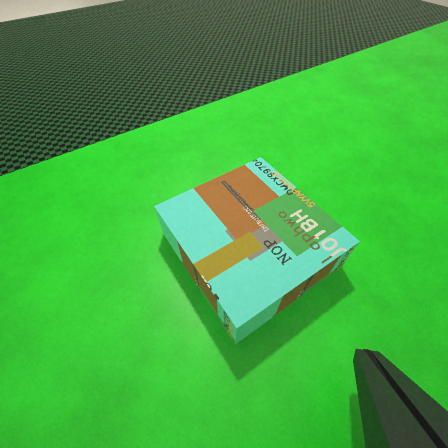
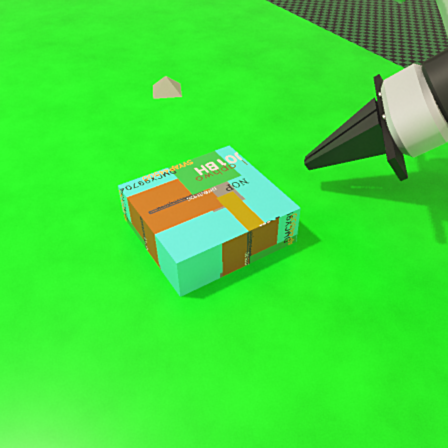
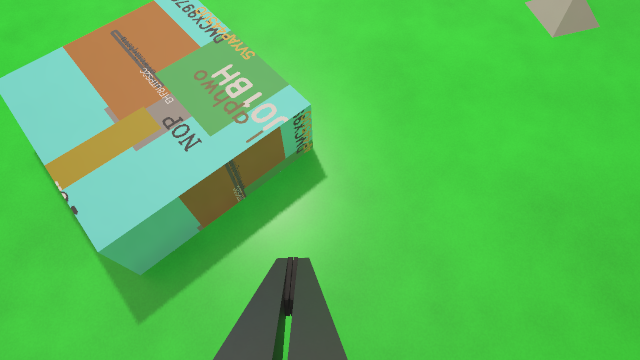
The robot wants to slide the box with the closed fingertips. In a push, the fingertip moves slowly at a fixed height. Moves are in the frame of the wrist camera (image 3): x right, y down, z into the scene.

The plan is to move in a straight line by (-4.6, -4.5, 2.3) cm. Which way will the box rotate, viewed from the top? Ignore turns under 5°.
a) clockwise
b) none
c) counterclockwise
b

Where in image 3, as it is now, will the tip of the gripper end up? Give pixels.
(189, 146)
